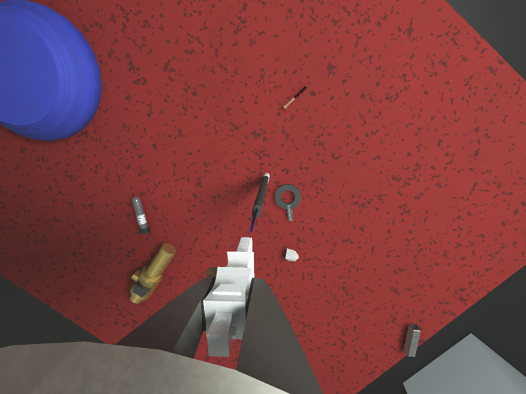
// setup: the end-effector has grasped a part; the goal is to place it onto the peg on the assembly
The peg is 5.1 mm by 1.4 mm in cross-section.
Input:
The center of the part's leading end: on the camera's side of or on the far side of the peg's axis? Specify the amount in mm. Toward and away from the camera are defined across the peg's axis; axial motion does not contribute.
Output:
2.3 mm to the camera's side

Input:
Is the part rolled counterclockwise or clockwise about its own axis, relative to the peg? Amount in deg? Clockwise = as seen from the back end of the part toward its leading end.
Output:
12.6 deg counterclockwise

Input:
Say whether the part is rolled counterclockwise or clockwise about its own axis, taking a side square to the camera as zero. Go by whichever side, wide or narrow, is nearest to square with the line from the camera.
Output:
counterclockwise
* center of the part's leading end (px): (246, 245)
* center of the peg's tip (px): (251, 228)
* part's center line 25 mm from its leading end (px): (239, 272)
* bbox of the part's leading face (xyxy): [240, 237, 252, 253]
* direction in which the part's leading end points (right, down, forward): [0.08, -0.30, 0.95]
